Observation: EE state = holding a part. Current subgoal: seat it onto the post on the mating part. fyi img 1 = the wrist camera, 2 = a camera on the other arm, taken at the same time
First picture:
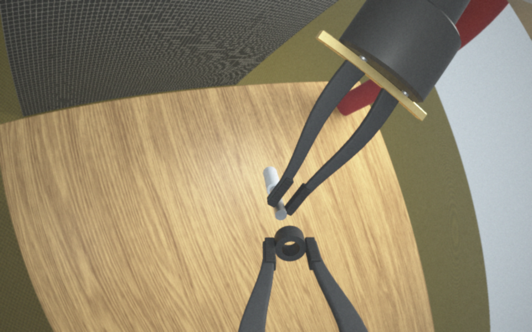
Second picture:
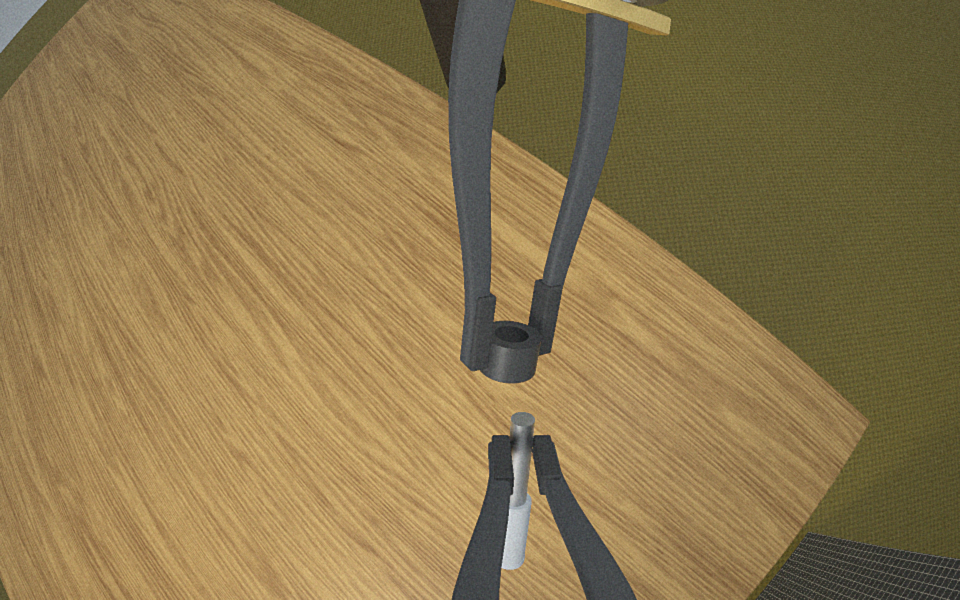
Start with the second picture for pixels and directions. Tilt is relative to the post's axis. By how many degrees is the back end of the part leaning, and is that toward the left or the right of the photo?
5°, toward the right.
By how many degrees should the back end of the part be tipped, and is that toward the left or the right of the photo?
5°, toward the left.
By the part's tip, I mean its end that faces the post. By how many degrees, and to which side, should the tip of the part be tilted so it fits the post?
5° to the right
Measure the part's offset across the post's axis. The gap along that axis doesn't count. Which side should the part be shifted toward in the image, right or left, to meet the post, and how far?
Right, 6 mm
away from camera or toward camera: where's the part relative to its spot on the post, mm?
away from camera, 3 mm
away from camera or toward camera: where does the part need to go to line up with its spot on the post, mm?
toward camera, 3 mm
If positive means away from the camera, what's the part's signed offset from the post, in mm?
+3 mm
